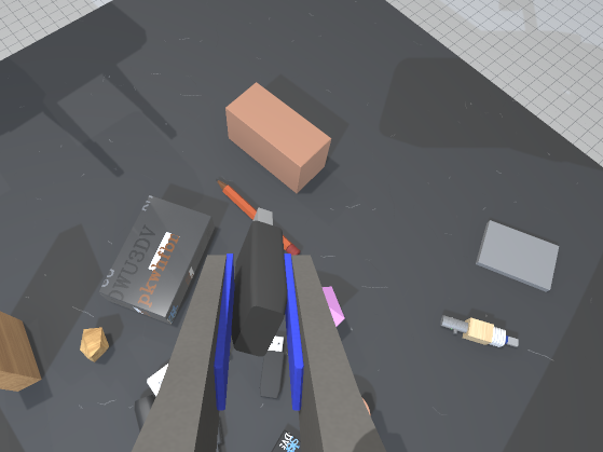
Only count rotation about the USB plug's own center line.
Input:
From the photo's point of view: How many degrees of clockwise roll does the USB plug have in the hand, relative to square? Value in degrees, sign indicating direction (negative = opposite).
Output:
20

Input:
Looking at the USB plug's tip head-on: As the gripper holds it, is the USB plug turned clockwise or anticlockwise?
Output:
Anticlockwise

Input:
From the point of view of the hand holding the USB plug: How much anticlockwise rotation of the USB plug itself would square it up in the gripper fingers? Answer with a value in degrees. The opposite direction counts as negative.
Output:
20
